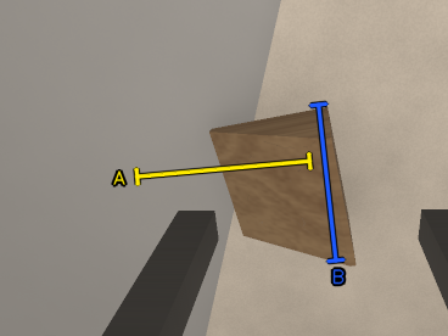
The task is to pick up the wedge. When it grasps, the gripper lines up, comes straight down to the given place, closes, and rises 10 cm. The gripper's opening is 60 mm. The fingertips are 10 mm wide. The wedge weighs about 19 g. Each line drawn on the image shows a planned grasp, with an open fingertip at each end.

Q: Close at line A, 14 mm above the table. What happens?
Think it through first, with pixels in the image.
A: Open fingertips: (137, 176) and (309, 161)
Way in: a finger hits the wedge at (336, 162).
Answer: A finger hits the wedge on the way in.
